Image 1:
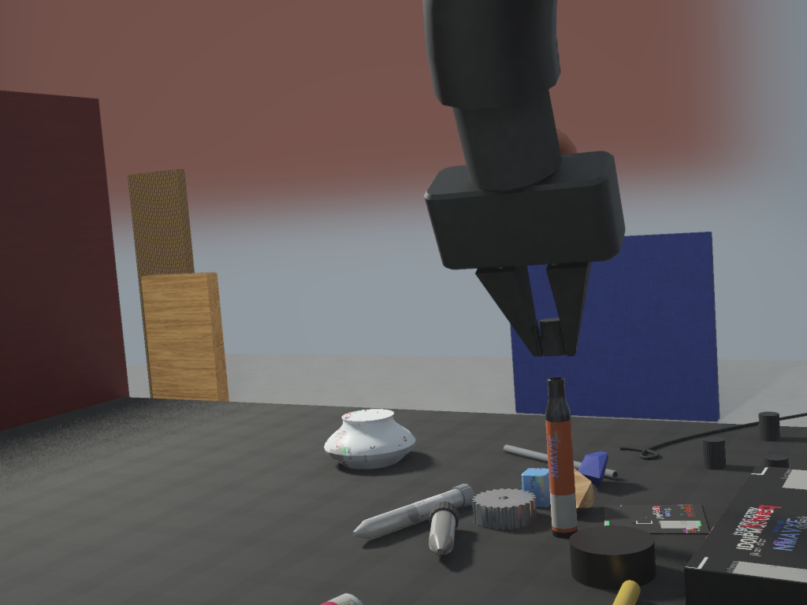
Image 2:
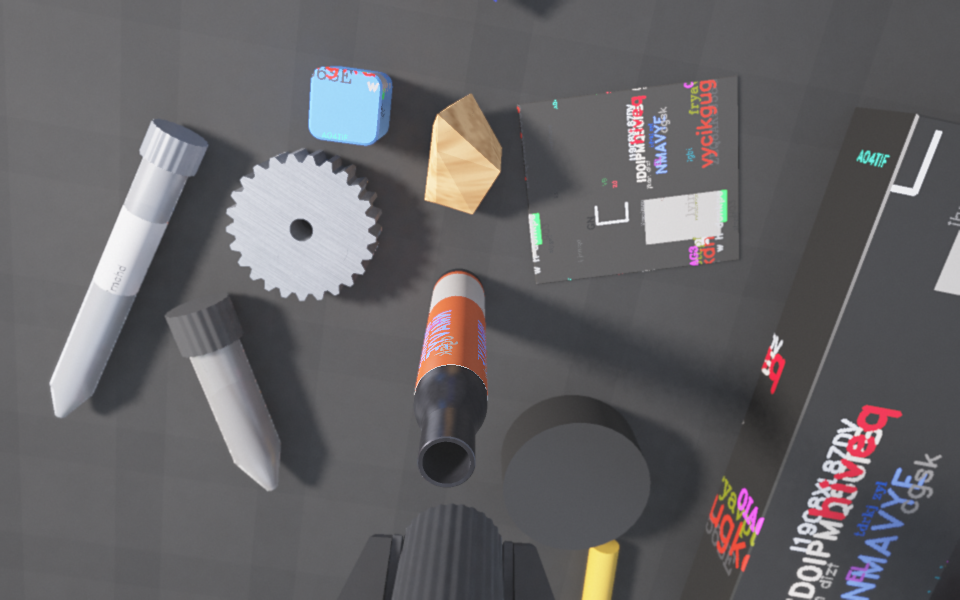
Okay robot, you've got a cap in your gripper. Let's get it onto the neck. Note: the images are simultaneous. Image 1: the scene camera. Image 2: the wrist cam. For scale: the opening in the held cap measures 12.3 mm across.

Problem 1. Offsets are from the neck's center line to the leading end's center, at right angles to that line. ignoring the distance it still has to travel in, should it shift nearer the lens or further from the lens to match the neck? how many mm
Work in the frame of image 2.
nearer the lens, 5 mm
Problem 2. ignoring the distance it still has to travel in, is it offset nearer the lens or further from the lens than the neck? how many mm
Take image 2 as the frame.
further from the lens, 5 mm
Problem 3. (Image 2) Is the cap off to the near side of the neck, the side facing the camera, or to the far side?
far
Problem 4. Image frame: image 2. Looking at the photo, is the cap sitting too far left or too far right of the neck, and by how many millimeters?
Too far right, 2 mm
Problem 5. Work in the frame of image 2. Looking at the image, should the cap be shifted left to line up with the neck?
Yes
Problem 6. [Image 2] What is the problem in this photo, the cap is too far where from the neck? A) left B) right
B
